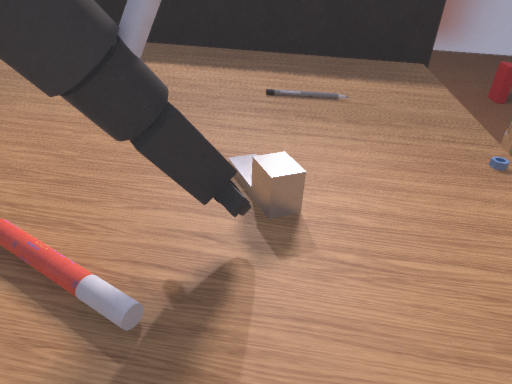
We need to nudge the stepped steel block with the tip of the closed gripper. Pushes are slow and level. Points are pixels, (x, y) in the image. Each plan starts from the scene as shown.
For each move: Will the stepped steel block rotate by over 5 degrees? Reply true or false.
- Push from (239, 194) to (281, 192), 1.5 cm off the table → true
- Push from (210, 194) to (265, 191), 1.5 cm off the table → true
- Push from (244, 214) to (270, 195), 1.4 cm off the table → true
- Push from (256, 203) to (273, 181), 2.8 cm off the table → true
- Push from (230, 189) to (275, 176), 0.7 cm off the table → true
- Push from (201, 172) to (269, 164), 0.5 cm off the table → true
